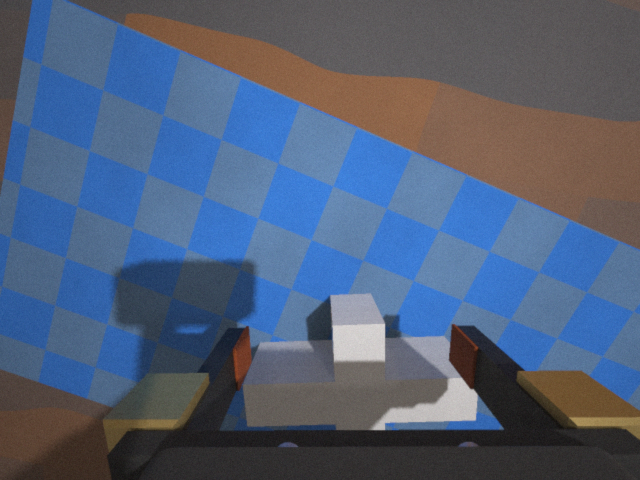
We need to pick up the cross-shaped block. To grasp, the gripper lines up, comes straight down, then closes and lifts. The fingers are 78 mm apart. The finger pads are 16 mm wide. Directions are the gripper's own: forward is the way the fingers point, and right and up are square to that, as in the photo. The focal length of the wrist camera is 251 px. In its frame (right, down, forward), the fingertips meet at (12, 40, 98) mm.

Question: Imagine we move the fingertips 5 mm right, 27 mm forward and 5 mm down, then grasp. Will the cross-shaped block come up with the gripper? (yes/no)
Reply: yes
